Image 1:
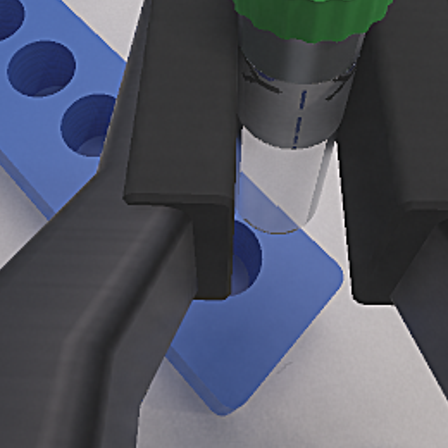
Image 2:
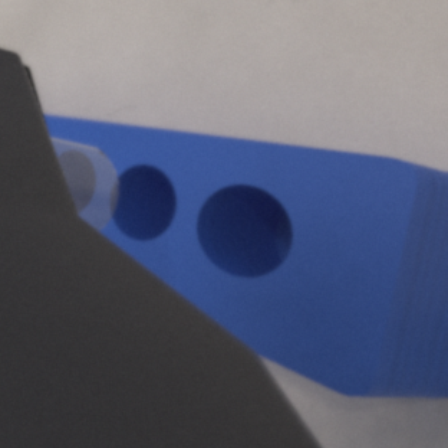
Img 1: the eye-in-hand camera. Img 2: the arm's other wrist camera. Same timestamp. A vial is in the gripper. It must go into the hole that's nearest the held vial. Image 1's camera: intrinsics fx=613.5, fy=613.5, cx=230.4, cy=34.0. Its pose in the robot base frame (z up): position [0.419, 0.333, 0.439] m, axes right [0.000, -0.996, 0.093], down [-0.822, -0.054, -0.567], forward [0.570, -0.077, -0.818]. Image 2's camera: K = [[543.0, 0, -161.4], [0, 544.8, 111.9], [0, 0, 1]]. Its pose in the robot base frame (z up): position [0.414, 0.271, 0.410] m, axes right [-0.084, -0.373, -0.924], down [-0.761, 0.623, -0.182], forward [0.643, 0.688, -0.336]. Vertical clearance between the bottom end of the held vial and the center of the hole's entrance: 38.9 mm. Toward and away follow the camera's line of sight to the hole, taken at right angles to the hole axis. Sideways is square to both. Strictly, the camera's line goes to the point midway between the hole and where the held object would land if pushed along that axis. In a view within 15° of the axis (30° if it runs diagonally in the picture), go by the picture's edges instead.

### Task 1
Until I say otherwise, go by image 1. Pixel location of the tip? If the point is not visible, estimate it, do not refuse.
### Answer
(275, 195)

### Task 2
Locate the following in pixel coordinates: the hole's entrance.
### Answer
(223, 255)

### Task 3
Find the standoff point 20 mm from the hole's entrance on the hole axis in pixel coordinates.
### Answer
(233, 225)

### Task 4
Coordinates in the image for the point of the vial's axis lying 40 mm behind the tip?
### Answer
(302, 17)

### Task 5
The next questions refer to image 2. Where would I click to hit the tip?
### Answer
(88, 193)

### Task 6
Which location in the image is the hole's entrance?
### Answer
(240, 230)

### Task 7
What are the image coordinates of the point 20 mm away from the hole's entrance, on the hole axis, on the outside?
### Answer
(156, 216)

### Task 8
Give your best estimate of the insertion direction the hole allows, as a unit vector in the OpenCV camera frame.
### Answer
[0.92, 0.18, 0.34]

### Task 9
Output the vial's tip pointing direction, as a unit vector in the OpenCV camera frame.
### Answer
[0.95, 0.21, 0.21]

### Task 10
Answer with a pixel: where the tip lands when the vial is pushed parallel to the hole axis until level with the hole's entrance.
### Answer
(269, 224)

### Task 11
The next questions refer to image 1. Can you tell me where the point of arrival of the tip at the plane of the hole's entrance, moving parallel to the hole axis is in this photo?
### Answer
(245, 263)

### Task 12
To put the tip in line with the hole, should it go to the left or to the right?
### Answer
Left

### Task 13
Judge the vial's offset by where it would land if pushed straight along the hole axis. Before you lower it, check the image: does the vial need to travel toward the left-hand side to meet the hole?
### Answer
Yes

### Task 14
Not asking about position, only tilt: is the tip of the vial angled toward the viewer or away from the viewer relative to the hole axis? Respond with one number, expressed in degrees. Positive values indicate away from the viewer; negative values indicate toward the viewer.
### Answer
-4

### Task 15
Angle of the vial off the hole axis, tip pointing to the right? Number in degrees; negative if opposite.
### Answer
6
